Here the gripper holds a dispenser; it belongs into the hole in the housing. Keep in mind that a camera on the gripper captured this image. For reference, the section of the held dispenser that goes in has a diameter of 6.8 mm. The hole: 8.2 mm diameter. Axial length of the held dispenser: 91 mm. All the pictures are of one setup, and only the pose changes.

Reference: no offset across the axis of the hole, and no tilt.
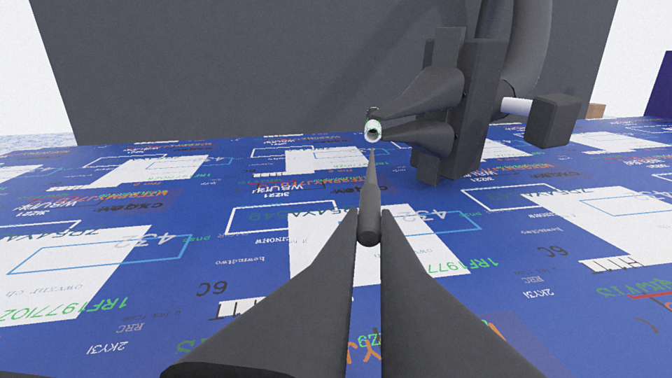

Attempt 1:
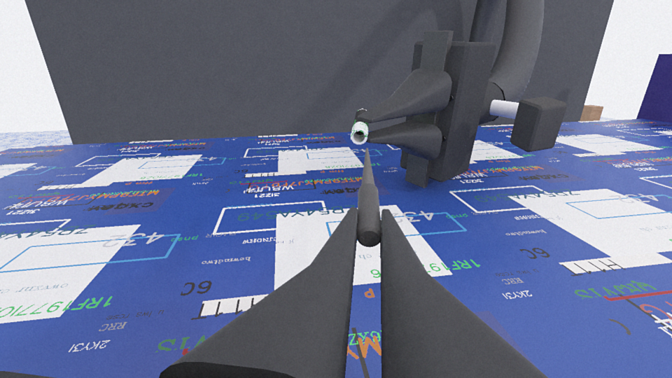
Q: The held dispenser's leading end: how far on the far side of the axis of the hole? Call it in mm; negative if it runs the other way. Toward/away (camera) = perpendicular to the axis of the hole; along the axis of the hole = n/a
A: -2
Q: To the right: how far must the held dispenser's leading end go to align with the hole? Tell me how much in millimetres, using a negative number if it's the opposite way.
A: -6
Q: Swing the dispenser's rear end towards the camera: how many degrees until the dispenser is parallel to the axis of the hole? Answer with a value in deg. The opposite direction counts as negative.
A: 0
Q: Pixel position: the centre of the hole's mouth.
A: [358, 136]
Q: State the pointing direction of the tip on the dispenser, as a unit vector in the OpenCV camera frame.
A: [0.10, -0.47, 0.88]
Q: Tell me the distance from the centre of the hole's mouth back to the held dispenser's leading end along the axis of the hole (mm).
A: 28

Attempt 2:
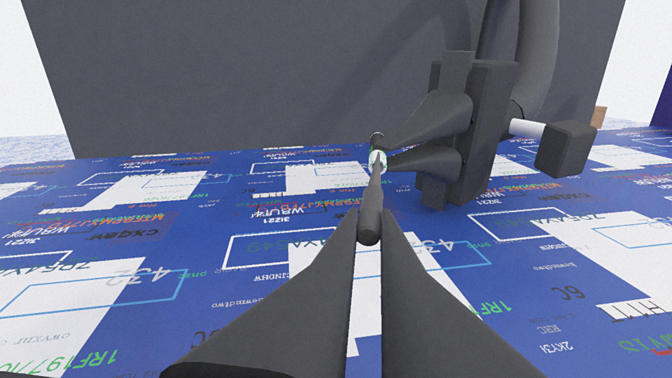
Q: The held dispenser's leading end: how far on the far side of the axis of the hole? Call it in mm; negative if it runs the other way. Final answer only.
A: -13
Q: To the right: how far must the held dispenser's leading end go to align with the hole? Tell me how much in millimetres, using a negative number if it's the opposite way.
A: -1
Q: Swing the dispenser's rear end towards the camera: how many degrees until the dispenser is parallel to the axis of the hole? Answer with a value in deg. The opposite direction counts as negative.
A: -2
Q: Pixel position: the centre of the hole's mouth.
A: [377, 167]
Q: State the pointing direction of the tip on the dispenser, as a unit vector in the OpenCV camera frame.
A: [0.18, -0.44, 0.88]
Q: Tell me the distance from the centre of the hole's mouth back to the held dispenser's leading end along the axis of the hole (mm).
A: 8

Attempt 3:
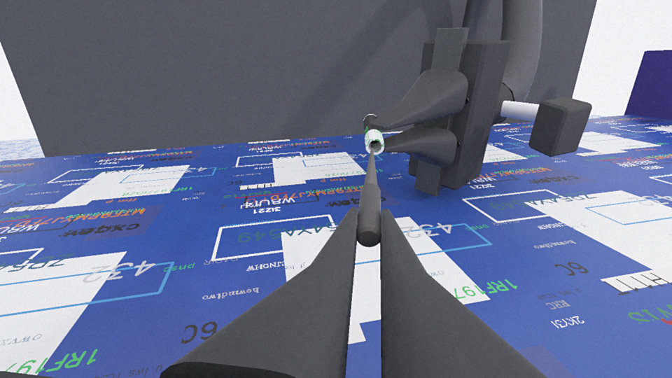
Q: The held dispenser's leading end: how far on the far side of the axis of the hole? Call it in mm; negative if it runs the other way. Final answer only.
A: -1
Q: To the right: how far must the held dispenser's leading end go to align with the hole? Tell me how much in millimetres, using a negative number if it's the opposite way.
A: 2
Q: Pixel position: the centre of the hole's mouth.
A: [374, 146]
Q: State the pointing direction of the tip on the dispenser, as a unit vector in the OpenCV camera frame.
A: [0.13, -0.47, 0.87]
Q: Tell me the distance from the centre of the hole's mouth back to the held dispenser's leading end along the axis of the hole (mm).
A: 5

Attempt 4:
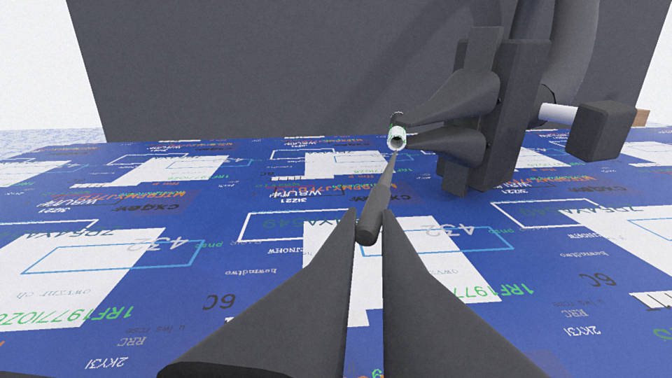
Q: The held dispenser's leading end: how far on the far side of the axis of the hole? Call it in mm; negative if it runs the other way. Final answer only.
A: 1
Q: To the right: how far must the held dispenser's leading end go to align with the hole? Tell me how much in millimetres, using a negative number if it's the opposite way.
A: 0
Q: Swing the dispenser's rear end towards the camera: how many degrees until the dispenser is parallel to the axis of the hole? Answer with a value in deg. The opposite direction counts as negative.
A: 0
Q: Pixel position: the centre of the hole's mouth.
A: [396, 142]
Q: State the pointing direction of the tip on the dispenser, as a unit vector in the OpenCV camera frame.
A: [0.30, -0.45, 0.84]
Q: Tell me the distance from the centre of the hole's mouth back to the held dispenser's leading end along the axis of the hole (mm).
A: 13

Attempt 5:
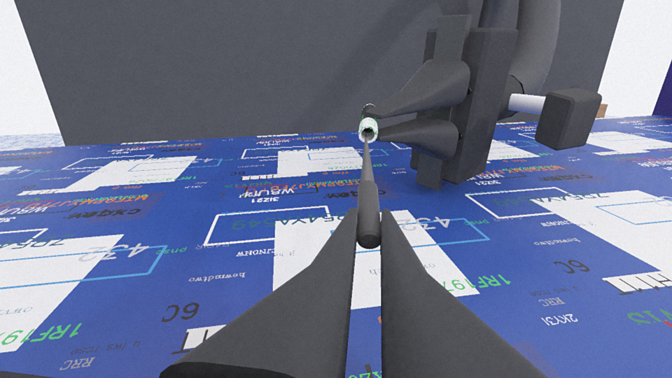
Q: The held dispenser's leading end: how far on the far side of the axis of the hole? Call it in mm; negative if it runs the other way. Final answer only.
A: 1
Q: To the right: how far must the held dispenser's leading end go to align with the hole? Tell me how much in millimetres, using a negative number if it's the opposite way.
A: 1
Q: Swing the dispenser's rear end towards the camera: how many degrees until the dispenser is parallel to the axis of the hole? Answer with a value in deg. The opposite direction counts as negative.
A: 4
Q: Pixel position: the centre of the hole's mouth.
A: [367, 134]
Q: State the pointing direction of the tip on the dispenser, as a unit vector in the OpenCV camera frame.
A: [0.08, -0.54, 0.84]
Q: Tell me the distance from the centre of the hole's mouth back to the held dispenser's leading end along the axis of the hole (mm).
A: 5

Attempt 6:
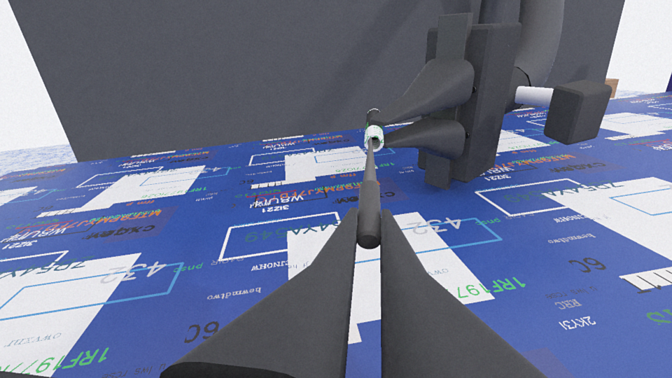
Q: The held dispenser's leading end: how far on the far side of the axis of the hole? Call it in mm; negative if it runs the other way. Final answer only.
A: -4
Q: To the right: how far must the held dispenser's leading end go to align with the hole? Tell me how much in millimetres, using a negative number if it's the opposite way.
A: 2
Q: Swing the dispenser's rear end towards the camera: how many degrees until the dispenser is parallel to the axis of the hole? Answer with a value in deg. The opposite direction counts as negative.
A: 3
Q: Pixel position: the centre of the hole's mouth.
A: [373, 143]
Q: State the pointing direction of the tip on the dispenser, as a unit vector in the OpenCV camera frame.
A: [0.12, -0.54, 0.83]
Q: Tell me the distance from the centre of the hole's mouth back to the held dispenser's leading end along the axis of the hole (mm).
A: 3
